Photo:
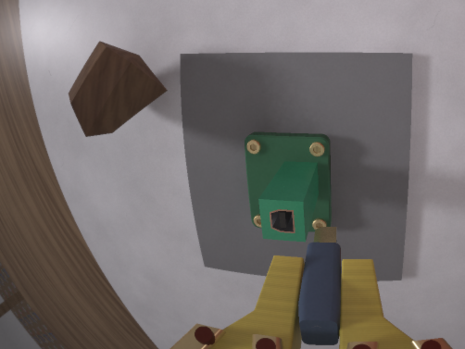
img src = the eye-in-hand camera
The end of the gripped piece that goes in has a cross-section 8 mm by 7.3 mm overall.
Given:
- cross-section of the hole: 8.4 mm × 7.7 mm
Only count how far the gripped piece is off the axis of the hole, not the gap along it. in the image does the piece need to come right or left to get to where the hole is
left
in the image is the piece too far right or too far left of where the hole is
too far right
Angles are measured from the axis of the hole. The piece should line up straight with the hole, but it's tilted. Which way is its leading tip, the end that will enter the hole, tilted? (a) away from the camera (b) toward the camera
b
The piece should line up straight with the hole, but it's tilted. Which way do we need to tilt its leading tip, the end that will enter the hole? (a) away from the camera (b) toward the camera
a
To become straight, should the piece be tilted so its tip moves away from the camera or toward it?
It should be tilted so its tip moves away from the camera.
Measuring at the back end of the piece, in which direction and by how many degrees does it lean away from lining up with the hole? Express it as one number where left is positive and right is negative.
-3°
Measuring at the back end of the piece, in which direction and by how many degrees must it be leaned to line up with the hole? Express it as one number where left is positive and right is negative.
+3°
